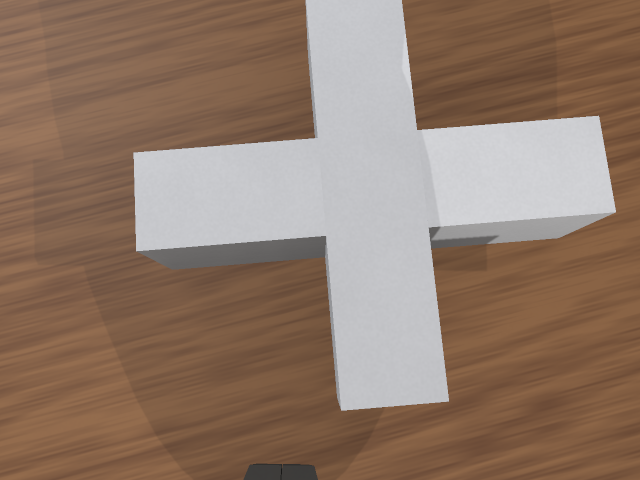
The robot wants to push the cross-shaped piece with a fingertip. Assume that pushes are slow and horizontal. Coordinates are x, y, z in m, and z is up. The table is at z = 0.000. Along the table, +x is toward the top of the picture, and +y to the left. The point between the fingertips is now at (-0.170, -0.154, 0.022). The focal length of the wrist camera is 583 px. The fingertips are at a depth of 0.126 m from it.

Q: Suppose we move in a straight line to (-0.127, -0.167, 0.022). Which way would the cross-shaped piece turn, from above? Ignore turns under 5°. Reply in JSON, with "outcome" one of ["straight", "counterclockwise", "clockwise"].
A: {"outcome": "counterclockwise"}

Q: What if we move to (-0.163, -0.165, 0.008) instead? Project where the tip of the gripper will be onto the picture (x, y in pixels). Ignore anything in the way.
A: (334, 433)
